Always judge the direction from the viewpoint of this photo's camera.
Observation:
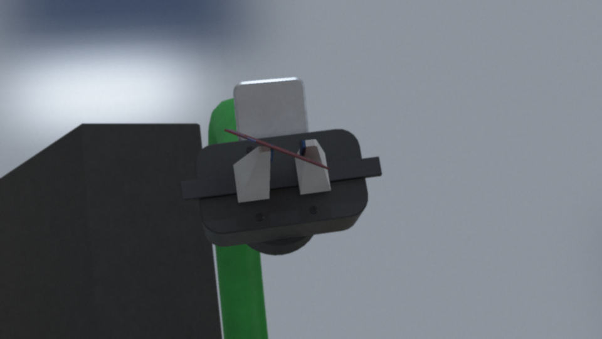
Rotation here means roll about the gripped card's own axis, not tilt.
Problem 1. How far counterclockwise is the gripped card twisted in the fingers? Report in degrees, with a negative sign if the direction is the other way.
-28
